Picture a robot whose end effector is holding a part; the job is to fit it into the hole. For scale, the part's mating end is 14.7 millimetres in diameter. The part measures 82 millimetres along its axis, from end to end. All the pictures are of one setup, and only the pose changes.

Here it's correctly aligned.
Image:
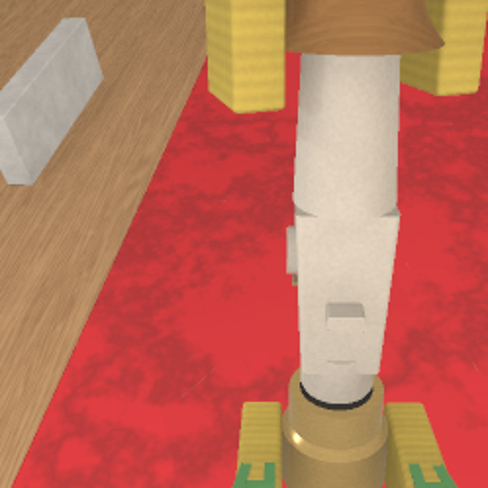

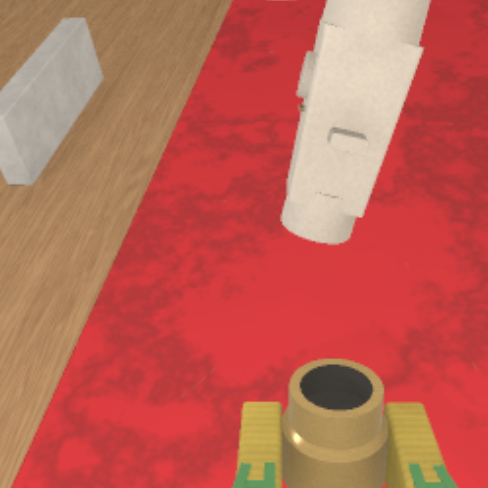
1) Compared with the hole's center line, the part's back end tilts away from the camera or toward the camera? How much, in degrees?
Away, 4.1°
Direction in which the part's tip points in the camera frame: [-0.23, 0.92, 0.33]
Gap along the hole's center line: 30.0 mm

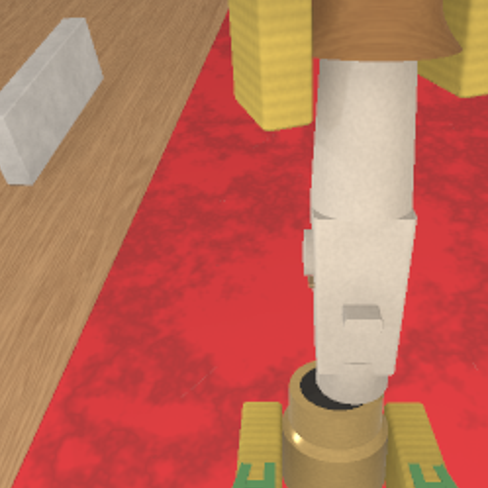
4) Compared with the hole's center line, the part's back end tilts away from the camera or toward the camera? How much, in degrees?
0.0°
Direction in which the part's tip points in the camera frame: [0.00, 0.92, 0.38]
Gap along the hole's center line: 0.2 mm

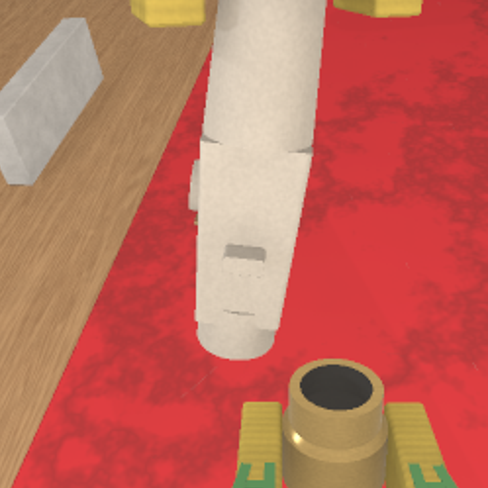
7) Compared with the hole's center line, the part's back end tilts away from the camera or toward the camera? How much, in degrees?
Away, 1.1°
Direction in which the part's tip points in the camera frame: [-0.11, 0.92, 0.36]
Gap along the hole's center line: 14.8 mm
